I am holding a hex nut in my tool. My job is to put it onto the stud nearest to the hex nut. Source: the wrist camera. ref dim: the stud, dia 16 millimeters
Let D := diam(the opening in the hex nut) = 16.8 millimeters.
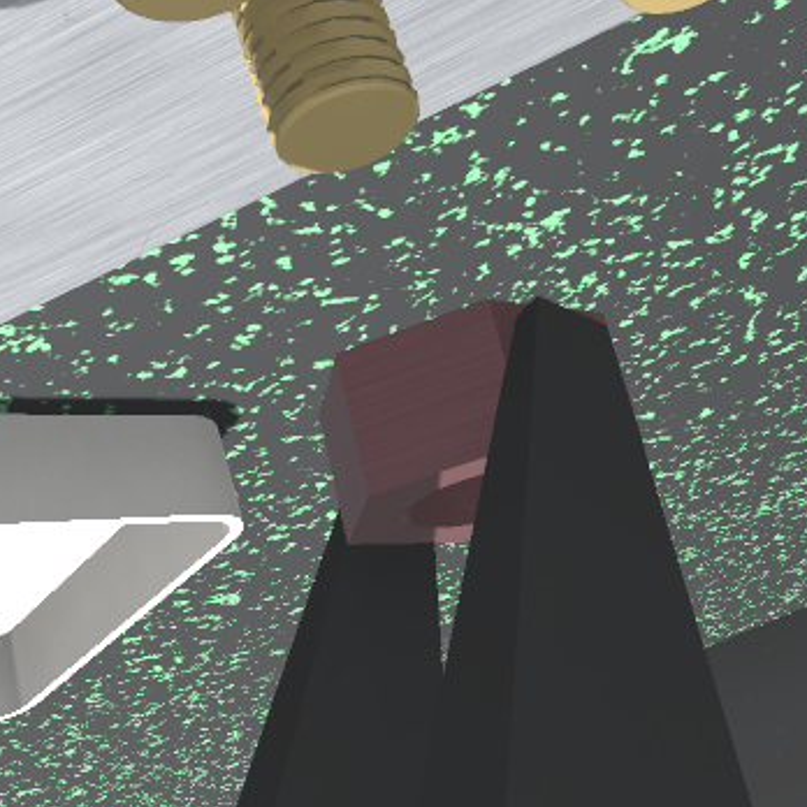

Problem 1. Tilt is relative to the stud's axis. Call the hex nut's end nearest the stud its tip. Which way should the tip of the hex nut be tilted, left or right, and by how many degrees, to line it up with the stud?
Left, 4.6 degrees

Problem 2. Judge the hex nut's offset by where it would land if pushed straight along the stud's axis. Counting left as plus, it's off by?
-2 mm

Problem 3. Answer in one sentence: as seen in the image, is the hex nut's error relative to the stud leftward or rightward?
Its error is rightward.

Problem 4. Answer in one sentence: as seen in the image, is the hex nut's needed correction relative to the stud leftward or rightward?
Its needed correction is leftward.

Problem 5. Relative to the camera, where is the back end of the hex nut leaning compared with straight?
Away from the camera

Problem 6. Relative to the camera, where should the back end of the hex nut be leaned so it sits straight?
Toward the camera

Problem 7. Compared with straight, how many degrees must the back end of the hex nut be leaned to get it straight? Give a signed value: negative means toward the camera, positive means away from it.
-2.2°

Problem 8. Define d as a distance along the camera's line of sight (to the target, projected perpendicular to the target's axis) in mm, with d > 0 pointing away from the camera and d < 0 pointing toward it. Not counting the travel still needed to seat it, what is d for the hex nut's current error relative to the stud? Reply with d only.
3

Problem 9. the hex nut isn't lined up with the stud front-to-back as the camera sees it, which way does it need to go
forward, toward the camera

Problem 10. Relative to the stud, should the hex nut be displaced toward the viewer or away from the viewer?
Toward the viewer
